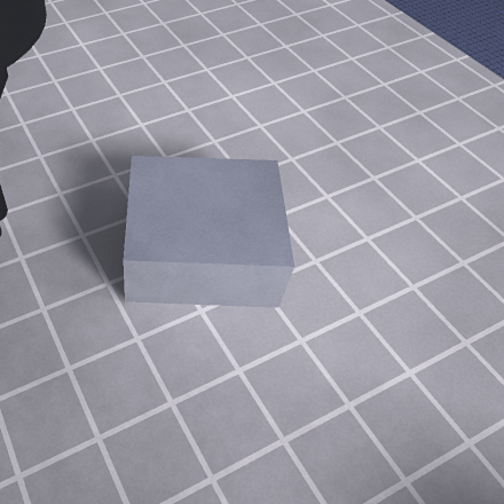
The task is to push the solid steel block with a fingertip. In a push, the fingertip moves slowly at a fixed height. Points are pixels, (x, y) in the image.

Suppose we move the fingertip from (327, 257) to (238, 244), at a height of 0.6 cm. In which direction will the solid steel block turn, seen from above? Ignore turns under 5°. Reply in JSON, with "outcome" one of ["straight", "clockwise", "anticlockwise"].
{"outcome": "straight"}
